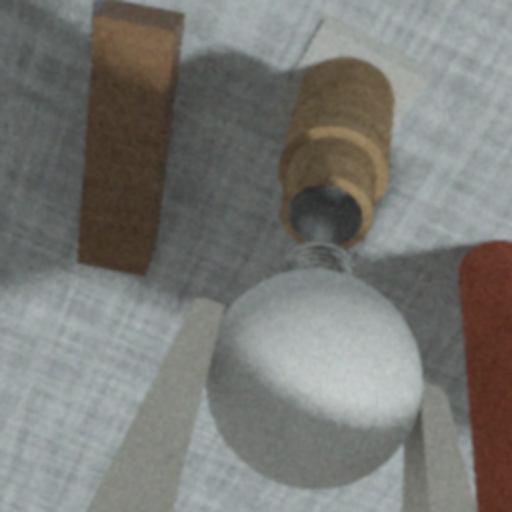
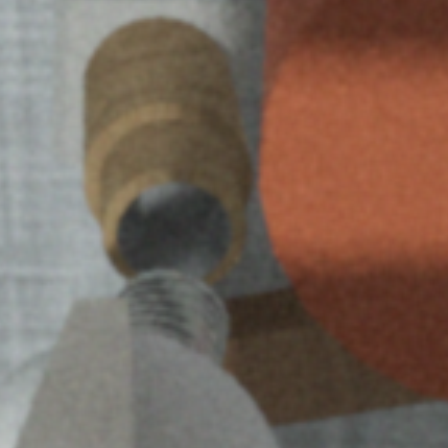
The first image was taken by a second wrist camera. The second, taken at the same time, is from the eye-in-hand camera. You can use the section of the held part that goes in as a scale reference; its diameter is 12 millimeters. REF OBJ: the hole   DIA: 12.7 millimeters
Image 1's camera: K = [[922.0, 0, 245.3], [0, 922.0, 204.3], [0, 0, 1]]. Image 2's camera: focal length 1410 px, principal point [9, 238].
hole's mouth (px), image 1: [325, 215]
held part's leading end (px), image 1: [317, 273]
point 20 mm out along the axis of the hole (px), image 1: [312, 291]
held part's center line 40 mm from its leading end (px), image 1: [309, 439]
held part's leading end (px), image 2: [169, 319]
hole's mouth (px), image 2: [174, 234]
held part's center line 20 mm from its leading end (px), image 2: [134, 441]
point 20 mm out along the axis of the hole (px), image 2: [185, 334]
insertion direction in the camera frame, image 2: [0.04, -0.49, 0.87]
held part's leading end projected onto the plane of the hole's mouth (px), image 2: [161, 235]
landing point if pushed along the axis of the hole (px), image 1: [328, 209]

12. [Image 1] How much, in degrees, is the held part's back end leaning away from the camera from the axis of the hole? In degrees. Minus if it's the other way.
-11

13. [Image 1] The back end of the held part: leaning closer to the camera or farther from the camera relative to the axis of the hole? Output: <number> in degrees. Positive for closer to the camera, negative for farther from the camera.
+11

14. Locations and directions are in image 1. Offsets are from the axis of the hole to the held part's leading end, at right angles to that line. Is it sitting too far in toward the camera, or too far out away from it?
Too far in toward the camera

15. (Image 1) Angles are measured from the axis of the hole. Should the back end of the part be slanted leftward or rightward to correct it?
It should be slanted leftward.

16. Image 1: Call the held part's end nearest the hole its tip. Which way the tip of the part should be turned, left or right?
It should be turned to the right.
